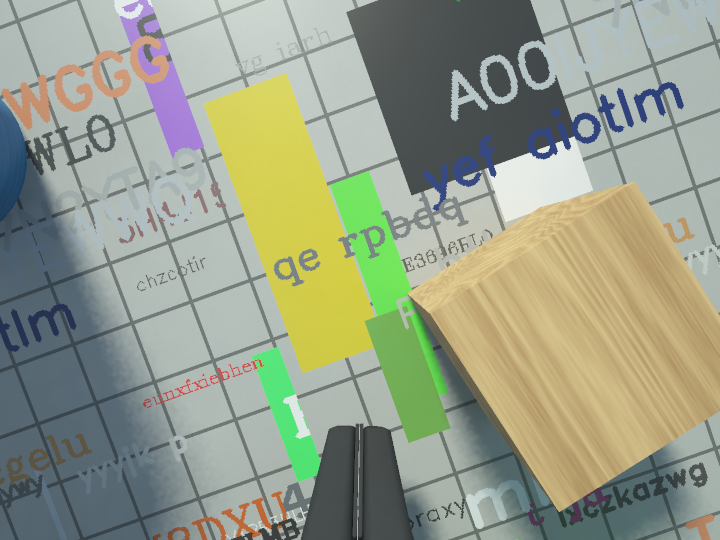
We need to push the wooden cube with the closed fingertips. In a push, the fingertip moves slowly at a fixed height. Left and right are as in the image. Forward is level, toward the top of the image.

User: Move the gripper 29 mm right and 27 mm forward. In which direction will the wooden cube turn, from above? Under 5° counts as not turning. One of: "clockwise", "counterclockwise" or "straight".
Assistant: clockwise
